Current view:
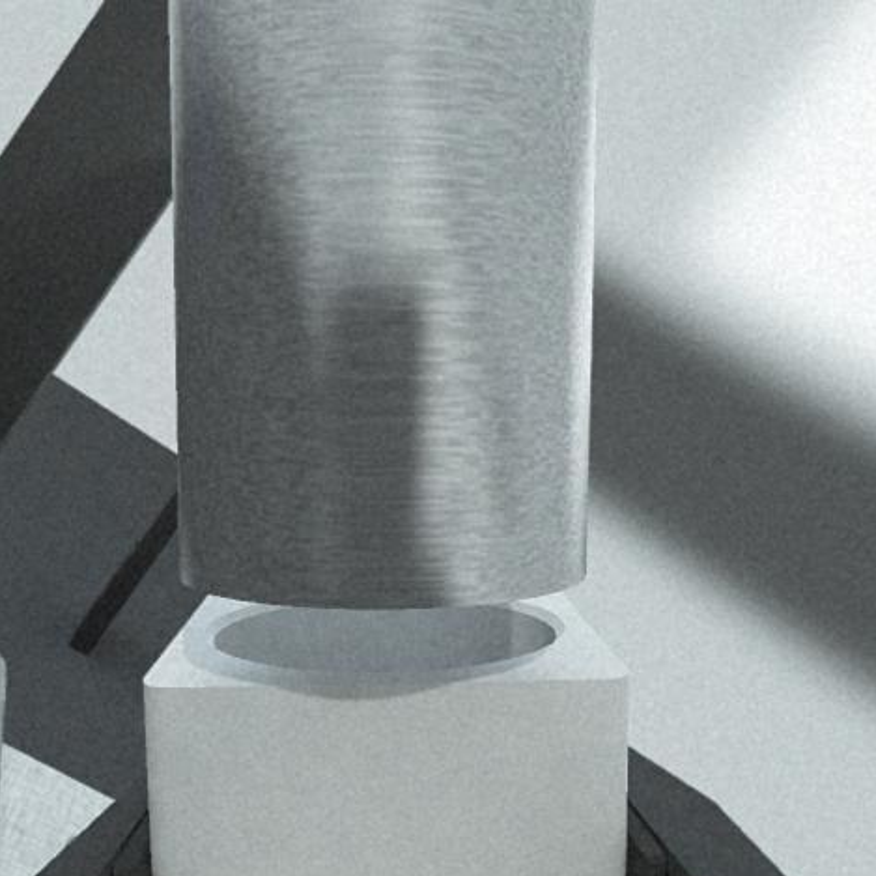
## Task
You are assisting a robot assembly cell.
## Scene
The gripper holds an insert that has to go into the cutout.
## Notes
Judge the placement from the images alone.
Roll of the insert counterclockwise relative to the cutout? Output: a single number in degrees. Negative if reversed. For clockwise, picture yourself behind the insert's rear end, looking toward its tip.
3
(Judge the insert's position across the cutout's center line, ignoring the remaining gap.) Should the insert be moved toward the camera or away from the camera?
away from the camera
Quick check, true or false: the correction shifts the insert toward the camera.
False
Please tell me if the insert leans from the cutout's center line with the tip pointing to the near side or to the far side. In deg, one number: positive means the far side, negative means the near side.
-1
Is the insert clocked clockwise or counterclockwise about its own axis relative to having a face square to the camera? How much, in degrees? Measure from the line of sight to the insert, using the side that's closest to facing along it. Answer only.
counterclockwise, 4°
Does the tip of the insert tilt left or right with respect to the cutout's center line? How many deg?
left, 1°
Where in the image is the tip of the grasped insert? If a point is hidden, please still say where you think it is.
(384, 569)
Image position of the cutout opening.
(384, 624)
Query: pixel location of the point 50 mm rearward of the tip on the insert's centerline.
(385, 42)
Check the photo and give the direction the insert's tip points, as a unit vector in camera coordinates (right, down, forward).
[0.00, 1.00, 0.07]
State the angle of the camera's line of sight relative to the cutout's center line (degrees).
72°
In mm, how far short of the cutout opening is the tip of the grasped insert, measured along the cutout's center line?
9.9 mm
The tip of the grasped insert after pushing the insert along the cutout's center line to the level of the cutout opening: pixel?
(386, 667)
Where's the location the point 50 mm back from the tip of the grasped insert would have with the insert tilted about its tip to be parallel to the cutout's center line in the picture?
(376, 39)
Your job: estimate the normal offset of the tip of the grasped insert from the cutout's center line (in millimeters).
13.8 mm
